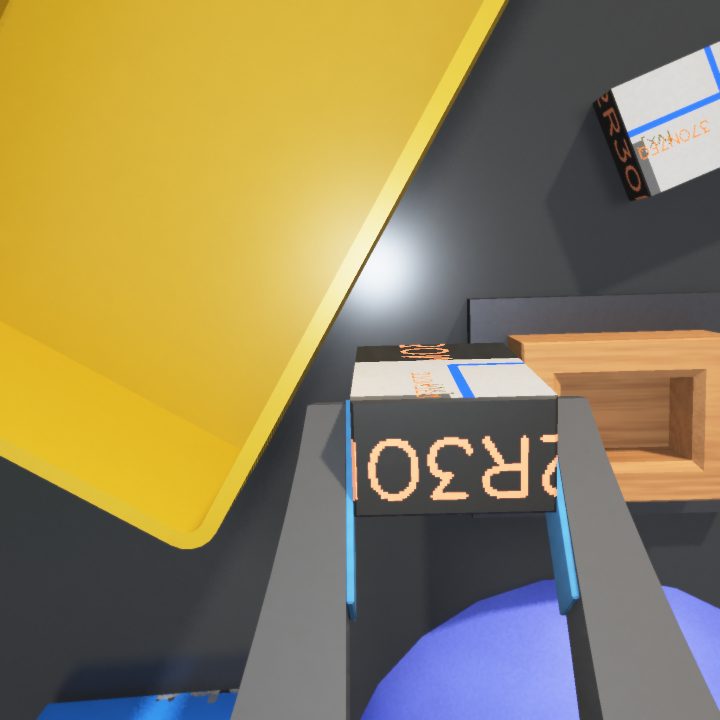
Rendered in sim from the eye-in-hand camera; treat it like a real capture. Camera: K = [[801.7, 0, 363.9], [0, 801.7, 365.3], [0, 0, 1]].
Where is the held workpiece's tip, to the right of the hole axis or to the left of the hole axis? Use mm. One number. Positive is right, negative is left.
-39.6

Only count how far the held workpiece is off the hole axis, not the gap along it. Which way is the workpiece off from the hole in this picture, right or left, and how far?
Left, 39.6 mm

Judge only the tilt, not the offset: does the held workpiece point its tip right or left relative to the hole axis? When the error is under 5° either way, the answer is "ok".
ok

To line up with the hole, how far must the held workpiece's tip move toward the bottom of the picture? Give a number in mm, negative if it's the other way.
+11.1

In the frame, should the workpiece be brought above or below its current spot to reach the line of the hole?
Below

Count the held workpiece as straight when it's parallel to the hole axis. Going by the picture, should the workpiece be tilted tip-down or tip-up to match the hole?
tip-down

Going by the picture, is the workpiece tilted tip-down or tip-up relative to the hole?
tip-up

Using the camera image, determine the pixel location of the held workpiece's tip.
[430, 385]

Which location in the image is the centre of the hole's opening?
[629, 422]

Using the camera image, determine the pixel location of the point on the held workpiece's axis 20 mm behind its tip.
[440, 417]

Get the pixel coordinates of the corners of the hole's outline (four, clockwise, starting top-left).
[562, 381], [697, 378], [695, 462], [562, 466]

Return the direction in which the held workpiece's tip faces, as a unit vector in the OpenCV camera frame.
[0.01, -0.18, 0.98]

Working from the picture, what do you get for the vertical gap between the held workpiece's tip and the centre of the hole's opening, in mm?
28.3 mm

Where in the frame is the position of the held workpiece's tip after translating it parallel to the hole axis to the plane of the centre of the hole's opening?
[419, 363]

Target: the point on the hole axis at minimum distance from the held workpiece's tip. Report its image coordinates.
[687, 457]
